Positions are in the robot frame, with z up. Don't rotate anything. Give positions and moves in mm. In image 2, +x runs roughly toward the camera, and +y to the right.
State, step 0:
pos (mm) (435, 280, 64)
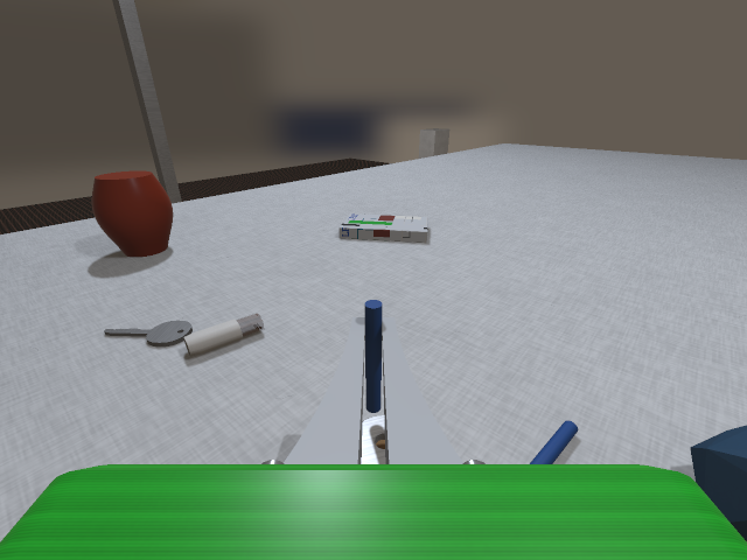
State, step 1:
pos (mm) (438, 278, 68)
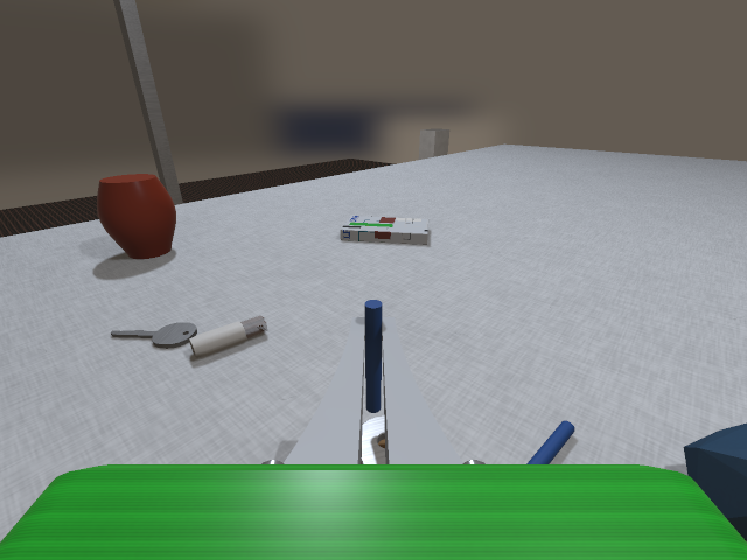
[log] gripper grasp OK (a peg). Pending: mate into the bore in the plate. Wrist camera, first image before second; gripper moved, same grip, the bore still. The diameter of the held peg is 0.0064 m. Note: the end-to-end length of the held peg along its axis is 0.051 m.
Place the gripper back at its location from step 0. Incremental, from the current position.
(-3, 2, -4)

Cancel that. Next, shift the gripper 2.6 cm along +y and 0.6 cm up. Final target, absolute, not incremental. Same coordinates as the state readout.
(438, 304, 74)
